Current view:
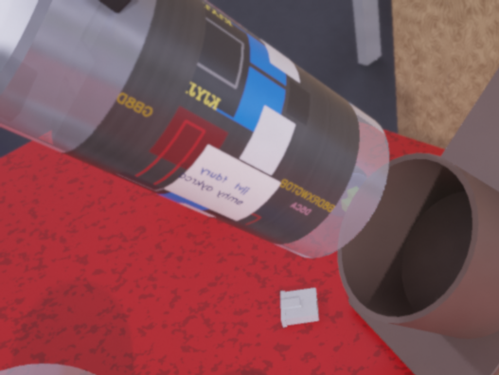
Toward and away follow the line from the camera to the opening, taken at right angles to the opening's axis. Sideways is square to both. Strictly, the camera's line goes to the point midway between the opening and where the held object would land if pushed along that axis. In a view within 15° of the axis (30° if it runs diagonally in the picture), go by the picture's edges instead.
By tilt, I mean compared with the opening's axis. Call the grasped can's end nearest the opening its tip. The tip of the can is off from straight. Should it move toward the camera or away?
away

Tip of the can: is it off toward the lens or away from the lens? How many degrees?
Toward the lens, 6.1°

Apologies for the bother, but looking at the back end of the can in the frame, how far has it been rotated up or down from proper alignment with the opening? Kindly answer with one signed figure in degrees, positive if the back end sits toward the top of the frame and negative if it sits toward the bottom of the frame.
+4.6°

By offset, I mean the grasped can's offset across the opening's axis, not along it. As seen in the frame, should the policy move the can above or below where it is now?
Below

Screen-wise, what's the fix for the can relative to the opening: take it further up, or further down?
Take it further down on the screen.

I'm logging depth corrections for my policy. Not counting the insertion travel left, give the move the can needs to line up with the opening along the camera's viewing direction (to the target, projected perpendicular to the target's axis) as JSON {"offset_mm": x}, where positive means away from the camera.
{"offset_mm": -19.5}

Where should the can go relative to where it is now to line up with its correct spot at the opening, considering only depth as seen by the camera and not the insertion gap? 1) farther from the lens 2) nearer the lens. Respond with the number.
2
